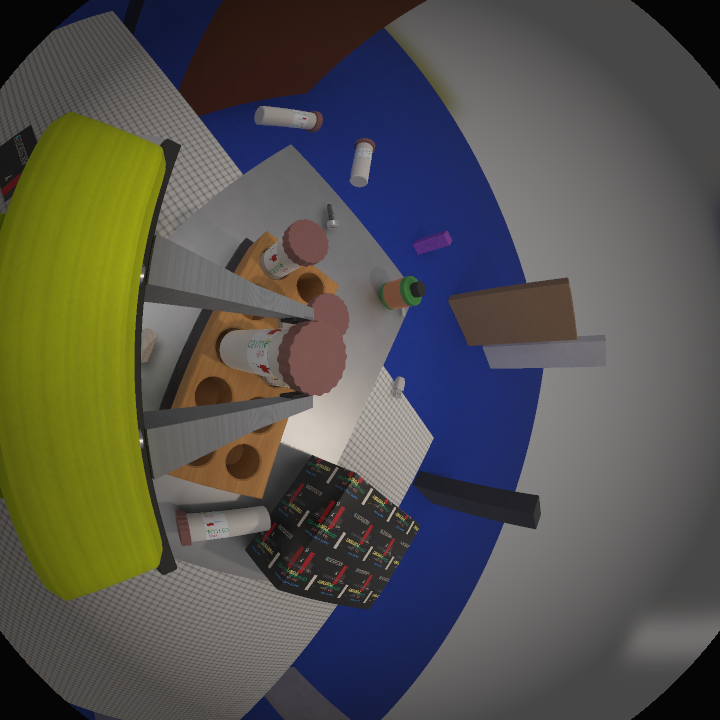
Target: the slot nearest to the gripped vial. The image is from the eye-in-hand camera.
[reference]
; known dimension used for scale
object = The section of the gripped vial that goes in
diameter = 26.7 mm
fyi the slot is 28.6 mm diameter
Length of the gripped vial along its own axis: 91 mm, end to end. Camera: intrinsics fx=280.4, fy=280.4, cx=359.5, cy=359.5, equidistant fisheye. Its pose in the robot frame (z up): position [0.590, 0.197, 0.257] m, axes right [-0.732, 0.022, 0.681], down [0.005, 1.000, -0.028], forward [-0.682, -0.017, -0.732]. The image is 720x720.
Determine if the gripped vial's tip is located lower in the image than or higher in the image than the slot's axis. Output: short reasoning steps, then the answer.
Tip at x=236, y=349, slot at x=234, y=347
Gap along the axis ≈ 10.7 mm
Pushed straight in, it lands at x=232, y=350
Its miss has a component of 2.8 px down in the image
Scale that way ≈ 1.37 px/mm
Offset = 2.8 / 1.37 = 2.0 mm
Answer: Lower
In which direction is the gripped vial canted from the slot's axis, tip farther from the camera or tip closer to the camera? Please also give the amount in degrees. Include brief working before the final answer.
Tip at x=236, y=349
50 mm back along its center line: x=272, y=353
If it were straight, that would be at x=264, y=343
The difference has a component of 6.2 px farther from the camera
At about 1.65 px/mm, that's 6.2 / 1.65 = 3.8 mm
Its rear end leans asin(3.8 / 50) = 4° that way, so its tip points closer to the camera
Answer: 4 degrees closer
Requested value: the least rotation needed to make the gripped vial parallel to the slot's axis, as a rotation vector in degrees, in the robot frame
[6, 6, 0]
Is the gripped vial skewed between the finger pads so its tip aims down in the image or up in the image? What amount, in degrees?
4 degrees up
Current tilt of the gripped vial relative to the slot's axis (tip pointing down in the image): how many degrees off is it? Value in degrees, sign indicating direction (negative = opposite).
-7
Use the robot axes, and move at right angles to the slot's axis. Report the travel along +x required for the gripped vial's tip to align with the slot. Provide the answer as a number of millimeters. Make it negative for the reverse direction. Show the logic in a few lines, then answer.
Move down in the image ≈ -2.1 mm, along [-0.21, 0.98, 0.00]
Move farther from the camera ≈ 2.1 mm, along [-0.98, -0.21, 0.00]
x: -2.1 × -0.21 + 2.1 × -0.98 = -1.6 mm
Answer: -1.6
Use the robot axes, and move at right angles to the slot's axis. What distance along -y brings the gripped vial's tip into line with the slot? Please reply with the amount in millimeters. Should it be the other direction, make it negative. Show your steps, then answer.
Move down in the image ≈ -2.1 mm, along [-0.21, 0.98, 0.00]
Move farther from the camera ≈ 2.1 mm, along [-0.98, -0.21, 0.00]
y: -2.1 × 0.98 + 2.1 × -0.21 = -2.5 mm
Answer: +2.5
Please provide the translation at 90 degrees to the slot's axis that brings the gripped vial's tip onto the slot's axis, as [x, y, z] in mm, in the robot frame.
[-1.6, -2.4, 0.0]
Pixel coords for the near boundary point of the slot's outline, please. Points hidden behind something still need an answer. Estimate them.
x=216, y=351
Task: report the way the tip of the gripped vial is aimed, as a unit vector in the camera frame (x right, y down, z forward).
[-0.75, -0.07, 0.66]
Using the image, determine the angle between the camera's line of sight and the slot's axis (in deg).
18
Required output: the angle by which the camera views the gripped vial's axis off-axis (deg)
24
